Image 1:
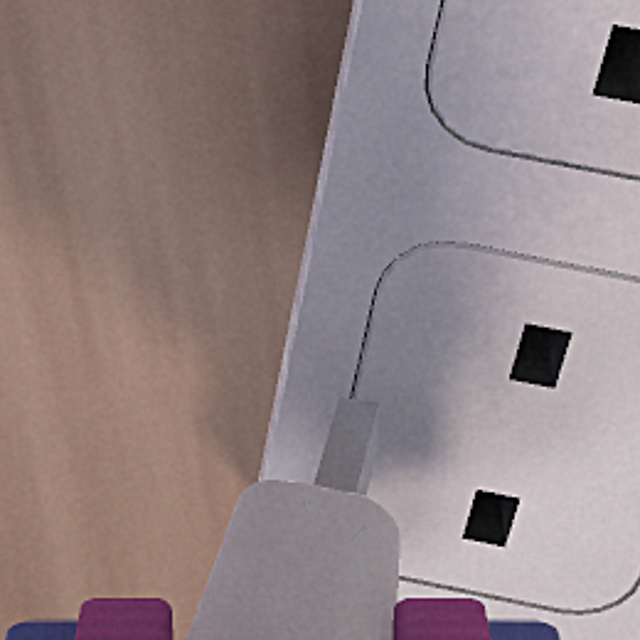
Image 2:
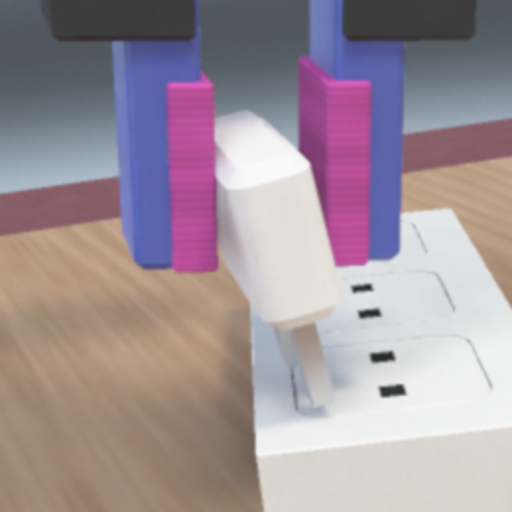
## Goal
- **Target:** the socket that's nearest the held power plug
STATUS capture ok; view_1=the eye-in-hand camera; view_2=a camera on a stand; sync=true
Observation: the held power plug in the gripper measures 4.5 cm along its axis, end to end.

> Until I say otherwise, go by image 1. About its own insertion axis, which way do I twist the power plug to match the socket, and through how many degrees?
Clockwise, through 9 degrees.

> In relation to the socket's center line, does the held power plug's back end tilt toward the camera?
no

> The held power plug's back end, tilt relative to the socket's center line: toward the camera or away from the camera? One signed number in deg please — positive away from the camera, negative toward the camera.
+3

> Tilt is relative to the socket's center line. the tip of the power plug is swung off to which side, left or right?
right

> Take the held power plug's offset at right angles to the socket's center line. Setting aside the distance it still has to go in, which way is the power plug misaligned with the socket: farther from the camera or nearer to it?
Farther

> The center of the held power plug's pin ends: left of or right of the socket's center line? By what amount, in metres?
left, 0.017 m

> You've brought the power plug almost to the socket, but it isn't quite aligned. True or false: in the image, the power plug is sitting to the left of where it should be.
True
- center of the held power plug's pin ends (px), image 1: x=357, y=499
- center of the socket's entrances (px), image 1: x=514, y=440
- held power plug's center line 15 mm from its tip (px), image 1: x=328, y=618
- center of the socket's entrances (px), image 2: x=387, y=373
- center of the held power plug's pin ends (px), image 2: x=308, y=380
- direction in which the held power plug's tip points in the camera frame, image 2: [0.19, 0.85, 0.49]
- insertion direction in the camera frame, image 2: [0.08, 0.91, 0.41]
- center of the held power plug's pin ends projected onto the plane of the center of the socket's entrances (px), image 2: x=310, y=397
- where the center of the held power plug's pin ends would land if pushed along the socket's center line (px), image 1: x=359, y=478
